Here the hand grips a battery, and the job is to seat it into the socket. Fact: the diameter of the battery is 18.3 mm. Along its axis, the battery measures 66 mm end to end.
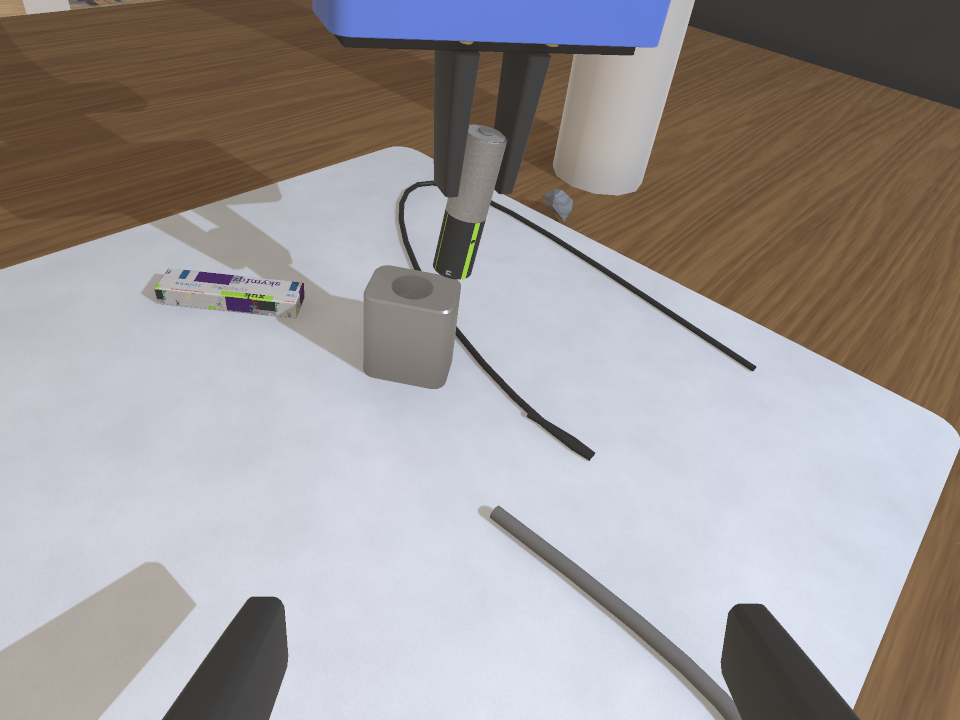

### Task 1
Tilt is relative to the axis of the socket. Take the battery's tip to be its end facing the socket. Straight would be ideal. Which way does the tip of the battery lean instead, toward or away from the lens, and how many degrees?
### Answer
Toward the lens, 2°

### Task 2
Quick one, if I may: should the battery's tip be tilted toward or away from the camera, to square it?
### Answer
Away

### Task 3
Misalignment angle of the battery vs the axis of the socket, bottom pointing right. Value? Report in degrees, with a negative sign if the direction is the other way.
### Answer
-7

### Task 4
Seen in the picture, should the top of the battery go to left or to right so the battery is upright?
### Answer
left

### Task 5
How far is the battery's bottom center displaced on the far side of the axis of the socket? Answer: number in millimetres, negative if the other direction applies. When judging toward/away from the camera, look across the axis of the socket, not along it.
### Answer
-8

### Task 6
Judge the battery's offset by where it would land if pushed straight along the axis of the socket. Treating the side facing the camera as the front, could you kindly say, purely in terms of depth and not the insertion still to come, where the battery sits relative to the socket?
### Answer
In front of it
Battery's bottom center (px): (452, 269)
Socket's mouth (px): (412, 287)
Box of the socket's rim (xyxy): [391, 275, 433, 299]
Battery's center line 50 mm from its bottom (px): (477, 167)
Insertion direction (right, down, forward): [-0.12, 0.75, 0.65]
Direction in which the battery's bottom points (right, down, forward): [-0.24, 0.76, 0.60]
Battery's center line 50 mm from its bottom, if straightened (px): (462, 167)
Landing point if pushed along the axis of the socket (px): (448, 299)
